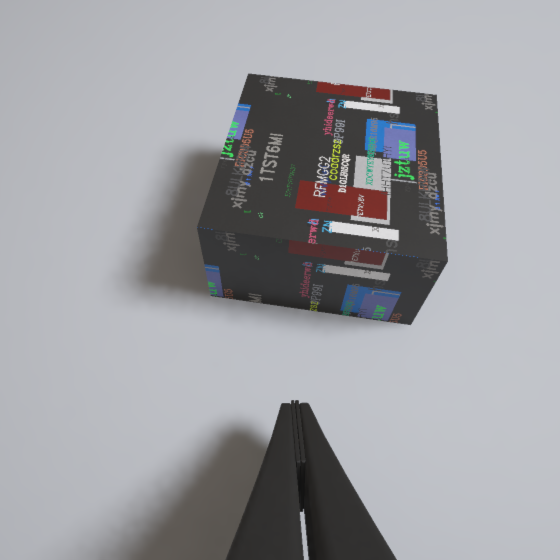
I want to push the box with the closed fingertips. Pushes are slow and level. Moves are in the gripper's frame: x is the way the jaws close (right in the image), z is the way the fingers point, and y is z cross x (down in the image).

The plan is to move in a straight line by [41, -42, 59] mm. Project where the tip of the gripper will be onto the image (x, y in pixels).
[390, 237]

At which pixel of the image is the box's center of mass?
[325, 193]

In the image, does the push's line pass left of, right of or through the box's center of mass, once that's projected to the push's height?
Right of it

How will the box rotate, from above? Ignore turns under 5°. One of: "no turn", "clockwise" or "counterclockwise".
counterclockwise
